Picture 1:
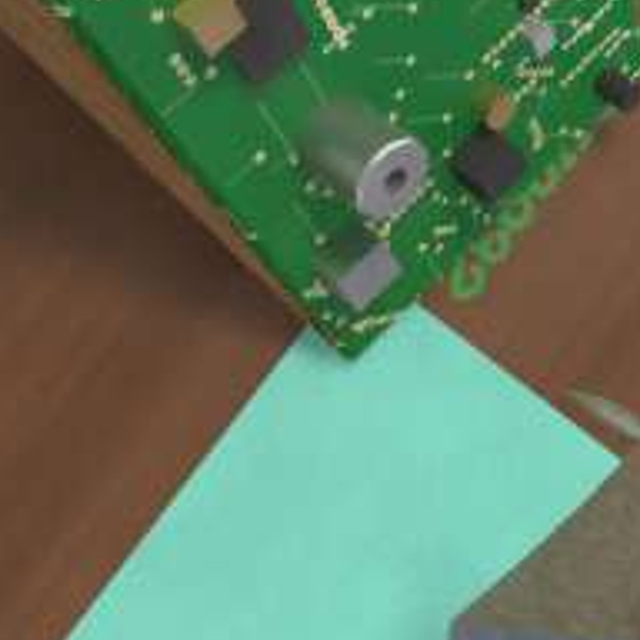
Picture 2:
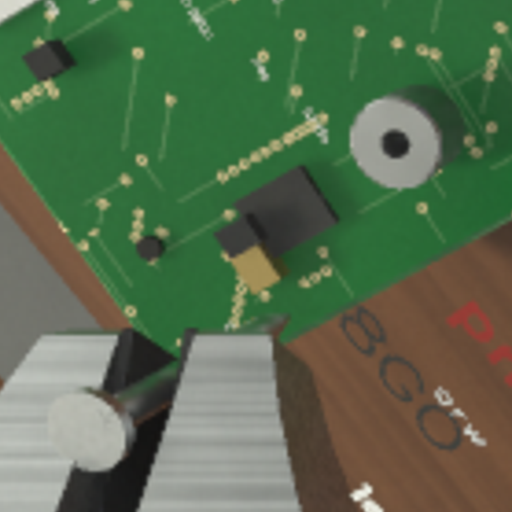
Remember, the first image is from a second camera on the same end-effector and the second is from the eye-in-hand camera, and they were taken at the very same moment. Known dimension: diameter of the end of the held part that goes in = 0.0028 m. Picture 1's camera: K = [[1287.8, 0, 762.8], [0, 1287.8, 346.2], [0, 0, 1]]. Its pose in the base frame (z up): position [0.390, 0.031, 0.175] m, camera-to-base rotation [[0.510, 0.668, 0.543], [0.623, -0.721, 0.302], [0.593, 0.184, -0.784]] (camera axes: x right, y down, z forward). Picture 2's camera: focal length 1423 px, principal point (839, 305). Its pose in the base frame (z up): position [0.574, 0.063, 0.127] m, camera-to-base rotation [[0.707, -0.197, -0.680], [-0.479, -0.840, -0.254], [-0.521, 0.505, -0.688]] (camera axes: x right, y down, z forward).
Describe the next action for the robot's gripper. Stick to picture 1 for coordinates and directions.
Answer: Tilt the held part's tail end 5.6° toward the bottom of the picture and 6.4° further from the camera, pivoting on its leading end. Move the held part 7 mm toward the top of the picture and 6 mm further from the camera. Then guide it straight in.
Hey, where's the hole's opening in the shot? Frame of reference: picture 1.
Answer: (395, 181)
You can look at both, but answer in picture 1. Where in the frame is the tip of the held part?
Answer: (567, 391)
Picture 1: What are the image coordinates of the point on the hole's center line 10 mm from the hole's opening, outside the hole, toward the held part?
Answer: (458, 227)
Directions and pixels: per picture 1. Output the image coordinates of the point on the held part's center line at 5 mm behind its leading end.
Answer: (606, 414)
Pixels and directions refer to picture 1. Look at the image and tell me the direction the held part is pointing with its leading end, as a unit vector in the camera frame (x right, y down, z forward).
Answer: [-0.81, -0.43, 0.40]
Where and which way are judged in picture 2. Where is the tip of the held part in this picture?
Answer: (289, 315)
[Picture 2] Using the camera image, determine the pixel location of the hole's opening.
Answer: (395, 144)
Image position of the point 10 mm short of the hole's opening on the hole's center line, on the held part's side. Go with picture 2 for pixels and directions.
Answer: (366, 161)
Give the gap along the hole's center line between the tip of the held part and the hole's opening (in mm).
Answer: 35
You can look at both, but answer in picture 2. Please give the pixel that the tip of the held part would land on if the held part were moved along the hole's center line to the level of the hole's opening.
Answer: (402, 224)
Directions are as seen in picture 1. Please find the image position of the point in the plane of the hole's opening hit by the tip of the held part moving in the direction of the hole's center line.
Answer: (328, 210)
